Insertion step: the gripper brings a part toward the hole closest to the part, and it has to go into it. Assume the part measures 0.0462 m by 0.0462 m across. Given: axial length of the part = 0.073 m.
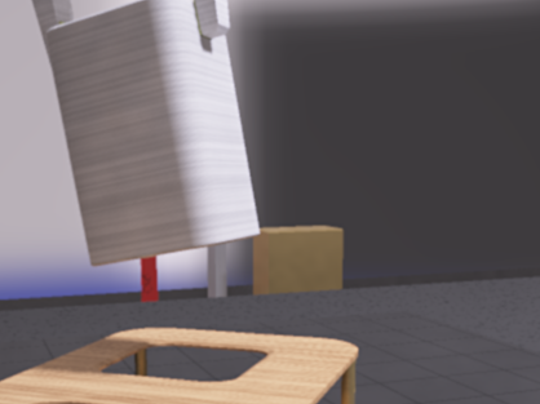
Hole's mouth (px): (186, 358)
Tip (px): (178, 250)
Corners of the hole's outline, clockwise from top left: (89, 370), (153, 339), (274, 348), (228, 382)
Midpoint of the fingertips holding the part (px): (139, 56)
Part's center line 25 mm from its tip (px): (163, 174)
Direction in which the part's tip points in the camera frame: [0.18, 0.98, 0.12]
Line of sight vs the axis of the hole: 76 degrees
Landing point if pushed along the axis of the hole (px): (180, 359)

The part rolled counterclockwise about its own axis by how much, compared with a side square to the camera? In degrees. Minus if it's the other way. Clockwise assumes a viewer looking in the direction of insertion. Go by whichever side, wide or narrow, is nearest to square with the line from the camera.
-25

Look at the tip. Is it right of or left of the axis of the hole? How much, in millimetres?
2.0 mm left

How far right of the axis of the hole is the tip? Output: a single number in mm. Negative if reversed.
-2.0

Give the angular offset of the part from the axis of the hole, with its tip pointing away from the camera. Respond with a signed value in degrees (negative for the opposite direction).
-5

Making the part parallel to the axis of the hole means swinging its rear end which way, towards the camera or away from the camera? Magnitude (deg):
5 degrees towards

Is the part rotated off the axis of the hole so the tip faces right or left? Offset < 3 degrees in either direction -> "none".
Right

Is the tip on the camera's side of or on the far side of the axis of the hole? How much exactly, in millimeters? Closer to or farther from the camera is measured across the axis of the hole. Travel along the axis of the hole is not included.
1.2 mm to the camera's side
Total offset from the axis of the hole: 2.4 mm
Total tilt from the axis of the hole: 11 degrees
